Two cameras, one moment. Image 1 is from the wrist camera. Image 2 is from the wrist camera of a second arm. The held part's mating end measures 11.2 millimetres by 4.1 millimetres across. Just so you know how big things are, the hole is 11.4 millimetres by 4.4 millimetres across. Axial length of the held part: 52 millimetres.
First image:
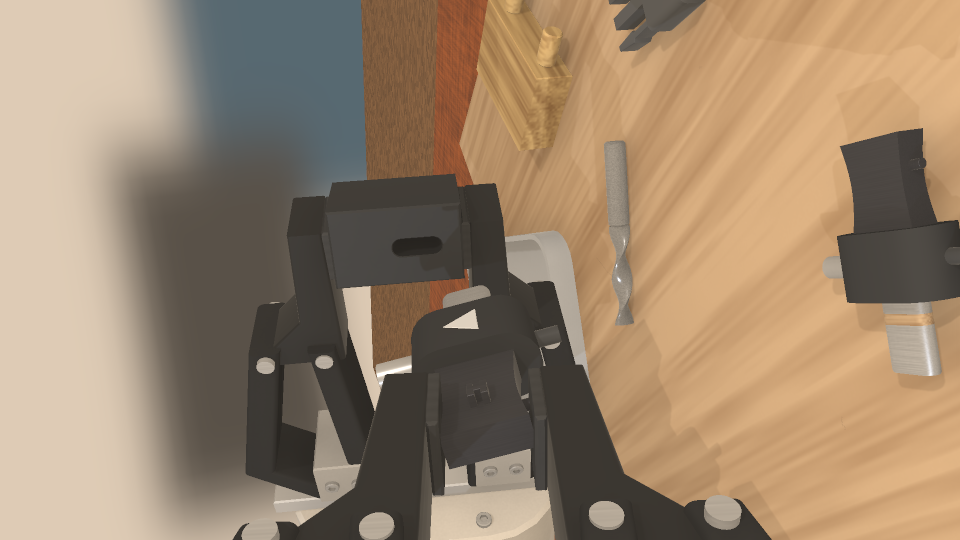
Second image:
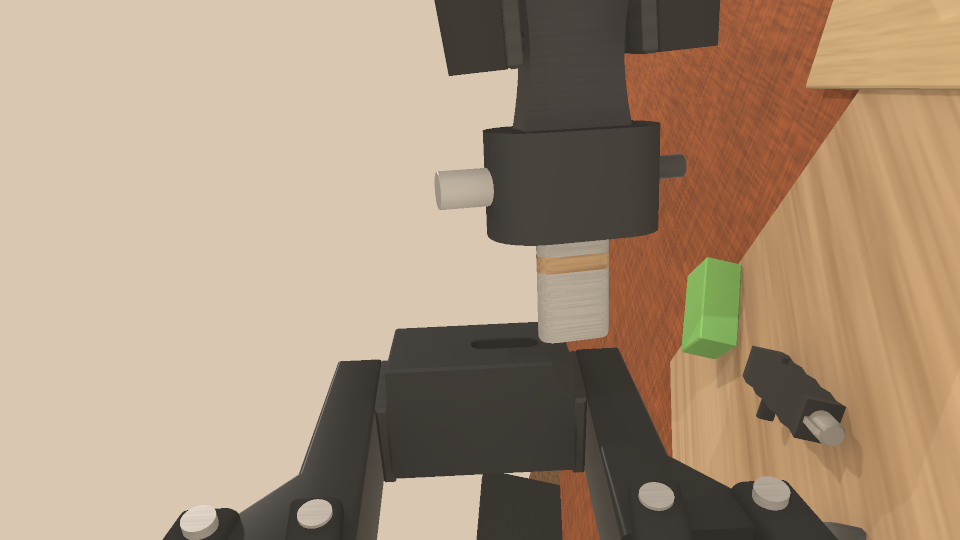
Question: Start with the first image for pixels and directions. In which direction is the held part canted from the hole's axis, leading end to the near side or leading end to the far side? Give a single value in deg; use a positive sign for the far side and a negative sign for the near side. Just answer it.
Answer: 1
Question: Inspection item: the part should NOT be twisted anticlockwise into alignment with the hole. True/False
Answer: True
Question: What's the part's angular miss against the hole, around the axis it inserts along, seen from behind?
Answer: 11 degrees counterclockwise
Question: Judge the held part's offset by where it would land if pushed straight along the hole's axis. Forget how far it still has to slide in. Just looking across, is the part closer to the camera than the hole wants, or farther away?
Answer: farther away
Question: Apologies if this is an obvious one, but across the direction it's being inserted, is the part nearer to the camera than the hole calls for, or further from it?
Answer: further
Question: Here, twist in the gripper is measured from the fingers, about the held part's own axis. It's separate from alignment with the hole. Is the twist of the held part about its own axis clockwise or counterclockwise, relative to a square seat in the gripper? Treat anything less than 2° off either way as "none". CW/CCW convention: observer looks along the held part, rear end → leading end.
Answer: Counterclockwise
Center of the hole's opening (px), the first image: (417, 246)
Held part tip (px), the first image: (466, 296)
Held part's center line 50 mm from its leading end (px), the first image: (487, 433)
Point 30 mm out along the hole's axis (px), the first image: (419, 313)
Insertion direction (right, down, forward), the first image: [-0.09, -0.46, 0.89]
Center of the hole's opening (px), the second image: (505, 342)
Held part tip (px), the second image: (573, 336)
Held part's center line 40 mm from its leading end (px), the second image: (570, 68)
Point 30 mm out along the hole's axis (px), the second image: (498, 167)
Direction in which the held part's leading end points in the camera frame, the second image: [0.04, 0.96, 0.26]
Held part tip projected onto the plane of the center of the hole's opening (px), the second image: (574, 366)
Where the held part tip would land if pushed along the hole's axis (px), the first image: (464, 286)
